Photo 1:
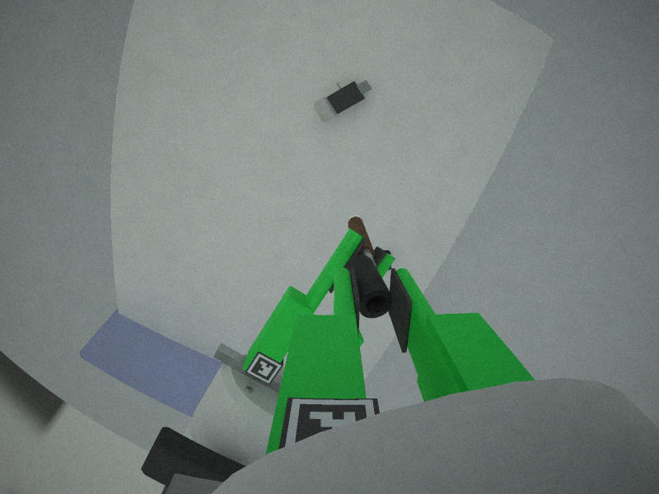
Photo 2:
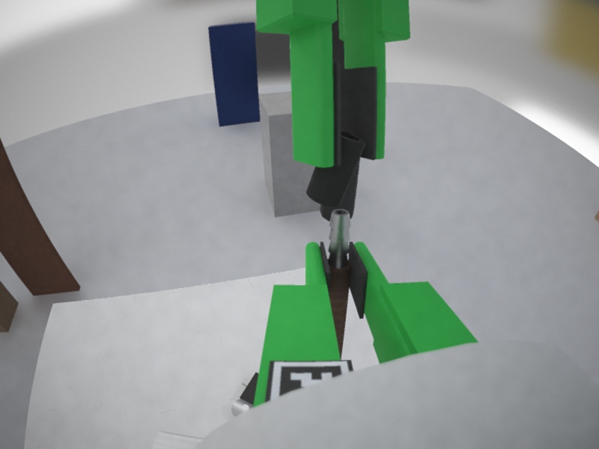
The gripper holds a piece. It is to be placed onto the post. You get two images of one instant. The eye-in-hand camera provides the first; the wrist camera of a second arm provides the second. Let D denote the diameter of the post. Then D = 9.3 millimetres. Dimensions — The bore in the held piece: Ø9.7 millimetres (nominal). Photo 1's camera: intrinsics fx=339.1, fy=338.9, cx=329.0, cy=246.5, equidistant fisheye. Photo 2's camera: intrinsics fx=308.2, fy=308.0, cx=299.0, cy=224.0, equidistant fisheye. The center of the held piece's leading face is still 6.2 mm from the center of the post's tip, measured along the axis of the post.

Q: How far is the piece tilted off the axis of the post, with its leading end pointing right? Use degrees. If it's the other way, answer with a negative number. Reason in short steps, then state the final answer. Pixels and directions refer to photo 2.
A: Leading end at x=323, y=197
20 mm back along its center line: x=340, y=153
If it were straight, that would be at x=324, y=149
The difference has a component of 16.5 px right
At about 2.57 px/mm, that's 16.5 / 2.57 = 6.4 mm
Its back end leans asin(6.4 / 20) = 19° that way, so its leading end points left
=> -19
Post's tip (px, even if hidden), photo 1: x=368, y=272
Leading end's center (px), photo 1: x=358, y=267
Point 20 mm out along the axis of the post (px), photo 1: x=373, y=288
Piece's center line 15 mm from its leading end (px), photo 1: x=367, y=286
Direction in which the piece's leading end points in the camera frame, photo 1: [-0.20, -0.51, 0.84]
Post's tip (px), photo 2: x=340, y=212
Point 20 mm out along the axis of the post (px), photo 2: x=342, y=165
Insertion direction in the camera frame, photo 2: [0.01, 0.91, 0.42]
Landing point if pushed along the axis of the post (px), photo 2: x=323, y=211
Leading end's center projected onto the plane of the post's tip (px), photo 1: x=357, y=263
